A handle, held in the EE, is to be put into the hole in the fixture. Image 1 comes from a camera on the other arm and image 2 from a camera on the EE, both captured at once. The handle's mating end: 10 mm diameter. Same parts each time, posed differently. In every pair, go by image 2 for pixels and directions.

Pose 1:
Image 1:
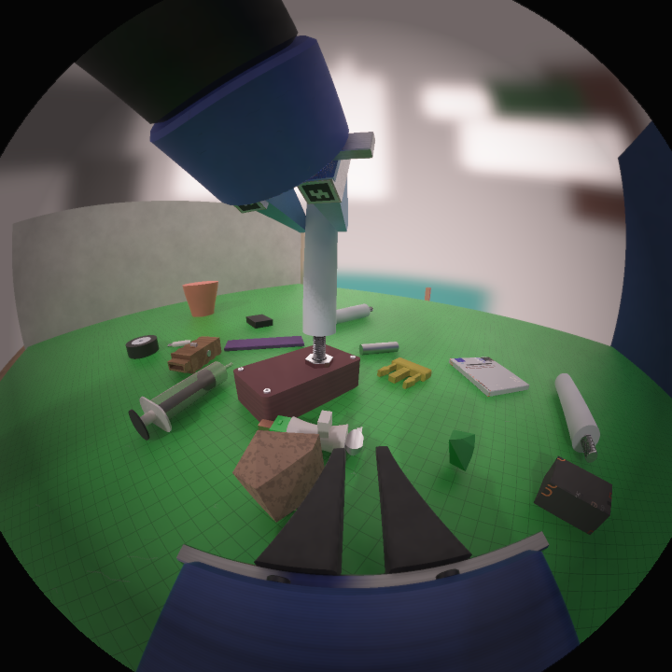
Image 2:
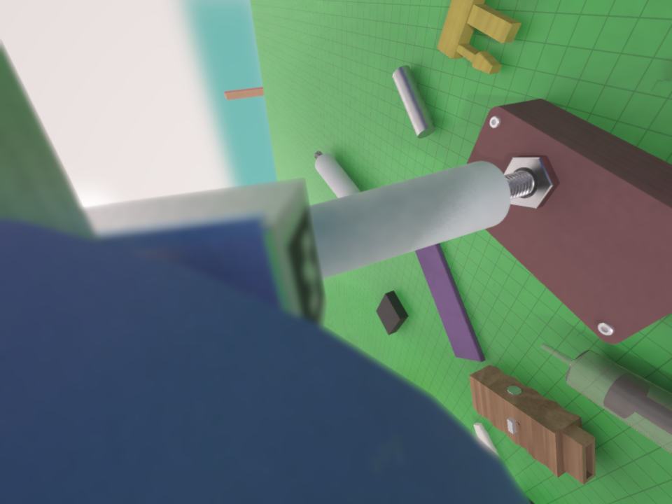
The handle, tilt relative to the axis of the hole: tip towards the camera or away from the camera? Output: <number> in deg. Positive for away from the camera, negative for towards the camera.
0.0
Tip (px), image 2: [523, 183]
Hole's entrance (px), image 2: [523, 182]

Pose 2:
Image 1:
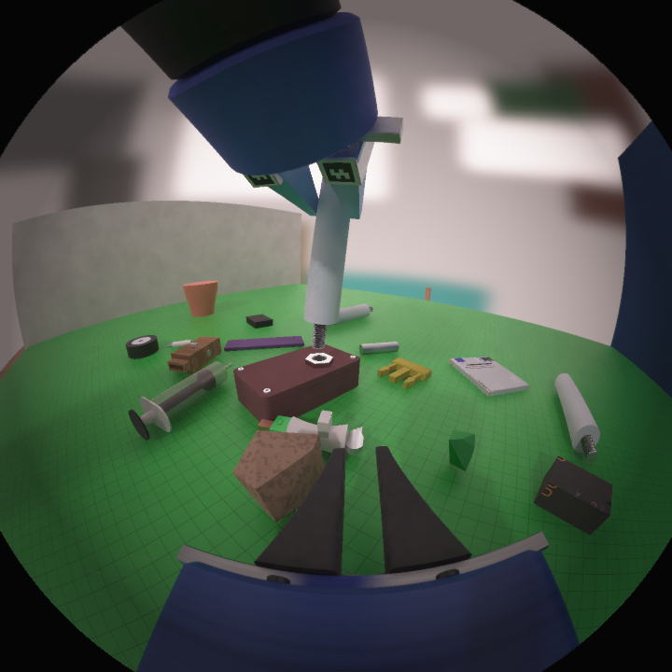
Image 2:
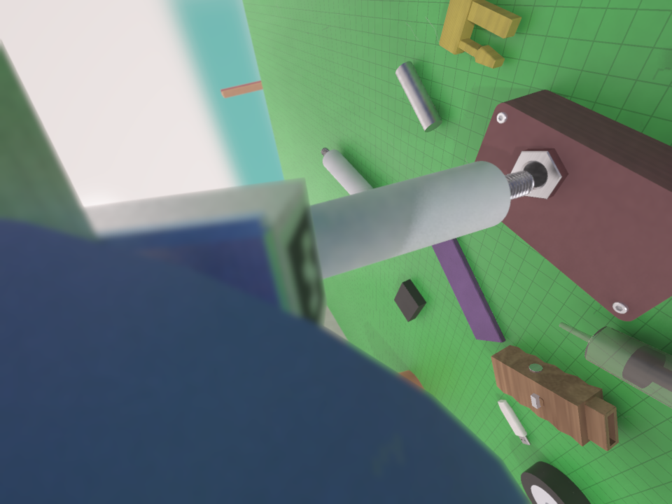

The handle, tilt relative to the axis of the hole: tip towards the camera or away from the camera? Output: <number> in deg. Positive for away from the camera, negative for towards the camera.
2.5
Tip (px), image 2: [523, 183]
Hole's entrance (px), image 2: [533, 175]
